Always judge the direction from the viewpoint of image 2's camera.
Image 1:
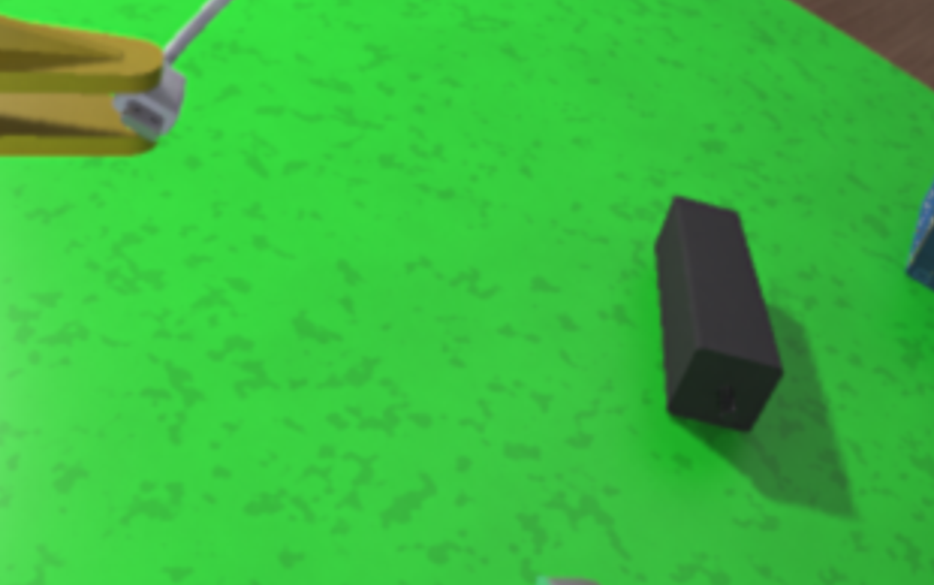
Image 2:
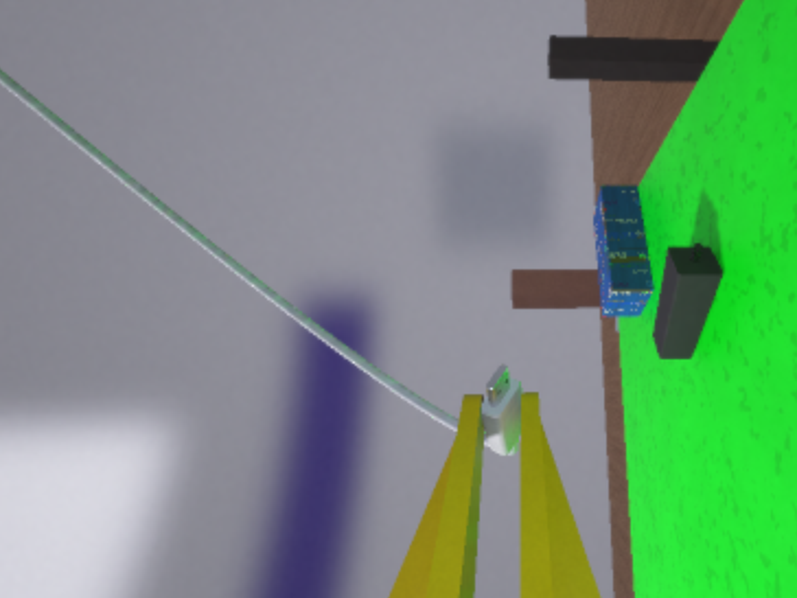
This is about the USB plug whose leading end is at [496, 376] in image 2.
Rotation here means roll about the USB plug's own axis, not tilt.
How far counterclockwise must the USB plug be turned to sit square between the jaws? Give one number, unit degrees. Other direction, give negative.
28.6
